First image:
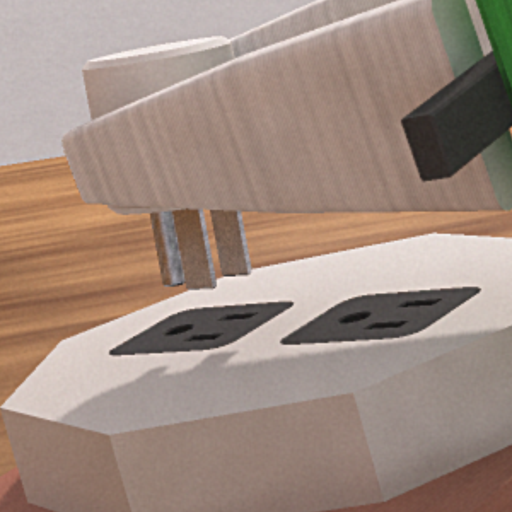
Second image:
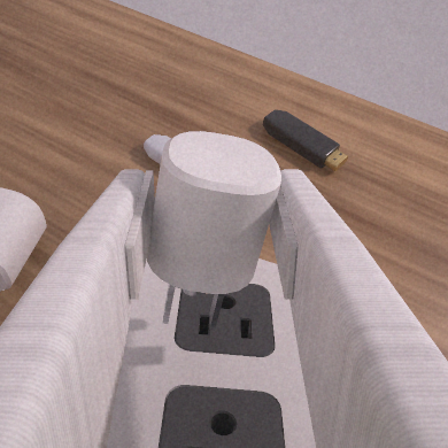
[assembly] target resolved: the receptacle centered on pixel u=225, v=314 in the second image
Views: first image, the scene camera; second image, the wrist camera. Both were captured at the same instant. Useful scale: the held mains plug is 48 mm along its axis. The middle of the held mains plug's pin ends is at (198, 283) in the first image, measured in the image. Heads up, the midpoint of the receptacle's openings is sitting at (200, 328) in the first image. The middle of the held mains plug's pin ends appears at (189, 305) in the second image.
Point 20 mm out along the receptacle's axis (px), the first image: (174, 237)
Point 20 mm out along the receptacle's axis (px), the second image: (231, 263)
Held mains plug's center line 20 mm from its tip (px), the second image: (202, 250)
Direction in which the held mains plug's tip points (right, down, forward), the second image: [-0.18, 0.86, 0.47]
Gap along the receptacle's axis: 1.27 cm
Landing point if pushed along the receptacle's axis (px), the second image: (187, 339)
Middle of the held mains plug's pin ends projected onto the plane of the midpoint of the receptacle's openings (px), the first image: (215, 343)

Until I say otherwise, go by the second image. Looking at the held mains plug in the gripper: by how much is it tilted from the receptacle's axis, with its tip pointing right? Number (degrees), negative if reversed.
-6.5

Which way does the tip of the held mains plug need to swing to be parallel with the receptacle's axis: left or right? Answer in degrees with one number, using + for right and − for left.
6.5

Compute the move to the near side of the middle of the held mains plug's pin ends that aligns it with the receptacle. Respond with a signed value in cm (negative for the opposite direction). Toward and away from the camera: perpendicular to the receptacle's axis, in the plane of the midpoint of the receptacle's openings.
-1.19

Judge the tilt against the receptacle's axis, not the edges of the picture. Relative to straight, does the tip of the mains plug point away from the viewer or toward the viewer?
away

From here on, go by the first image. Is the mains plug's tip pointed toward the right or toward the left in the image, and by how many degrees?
Toward the left, 5.5°

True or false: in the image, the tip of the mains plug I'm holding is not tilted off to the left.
False
